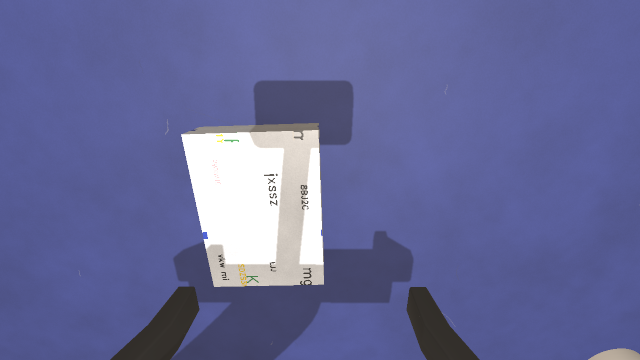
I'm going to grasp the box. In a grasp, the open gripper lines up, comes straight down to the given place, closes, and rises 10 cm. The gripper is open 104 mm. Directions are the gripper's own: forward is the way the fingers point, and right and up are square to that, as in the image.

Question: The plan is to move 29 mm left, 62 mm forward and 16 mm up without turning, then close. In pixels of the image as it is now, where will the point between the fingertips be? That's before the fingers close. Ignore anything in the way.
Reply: (265, 212)

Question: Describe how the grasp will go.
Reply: It's held firmly, and lifts cleanly.

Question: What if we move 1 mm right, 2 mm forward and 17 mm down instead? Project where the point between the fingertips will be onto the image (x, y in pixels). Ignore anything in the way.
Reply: (304, 322)
